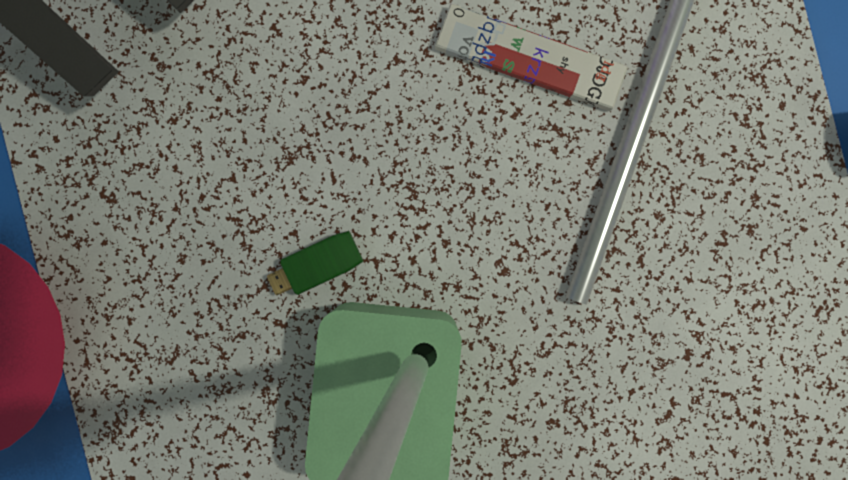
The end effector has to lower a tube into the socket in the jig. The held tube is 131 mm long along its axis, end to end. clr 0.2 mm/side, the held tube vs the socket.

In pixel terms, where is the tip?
[415, 367]

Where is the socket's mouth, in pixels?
[423, 355]

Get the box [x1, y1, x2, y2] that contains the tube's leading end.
[402, 354, 428, 380]

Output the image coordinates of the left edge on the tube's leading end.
[402, 367]

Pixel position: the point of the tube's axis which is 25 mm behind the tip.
[404, 390]

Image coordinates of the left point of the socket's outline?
[411, 355]

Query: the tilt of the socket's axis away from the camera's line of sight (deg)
11°

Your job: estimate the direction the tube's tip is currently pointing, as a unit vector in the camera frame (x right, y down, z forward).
[0.09, -0.02, 1.00]

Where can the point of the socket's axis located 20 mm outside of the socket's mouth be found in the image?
[423, 368]

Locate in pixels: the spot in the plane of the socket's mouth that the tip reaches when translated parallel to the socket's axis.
[415, 358]

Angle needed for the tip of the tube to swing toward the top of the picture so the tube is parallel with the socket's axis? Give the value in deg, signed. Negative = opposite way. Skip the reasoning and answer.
-1

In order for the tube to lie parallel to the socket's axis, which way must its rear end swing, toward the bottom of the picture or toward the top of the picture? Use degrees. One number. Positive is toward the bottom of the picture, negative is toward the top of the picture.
-1

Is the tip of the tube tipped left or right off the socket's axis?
Right

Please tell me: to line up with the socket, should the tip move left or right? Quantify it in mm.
Right, 2.7 mm

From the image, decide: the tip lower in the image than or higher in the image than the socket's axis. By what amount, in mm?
Lower, 0.9 mm

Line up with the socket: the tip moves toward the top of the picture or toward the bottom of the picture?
Up
